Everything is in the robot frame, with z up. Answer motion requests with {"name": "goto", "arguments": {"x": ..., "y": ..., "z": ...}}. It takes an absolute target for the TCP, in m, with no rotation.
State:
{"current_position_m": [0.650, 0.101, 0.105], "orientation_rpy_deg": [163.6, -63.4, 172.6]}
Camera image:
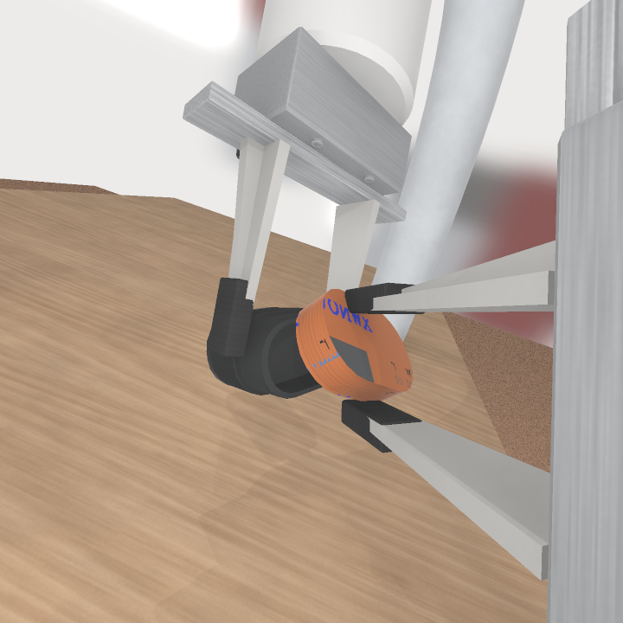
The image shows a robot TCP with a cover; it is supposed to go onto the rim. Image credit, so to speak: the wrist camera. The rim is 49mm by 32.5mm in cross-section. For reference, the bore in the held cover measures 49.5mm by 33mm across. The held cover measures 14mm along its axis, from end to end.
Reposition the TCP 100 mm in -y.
{"name": "goto", "arguments": {"x": 0.650, "y": 0.001, "z": 0.105}}
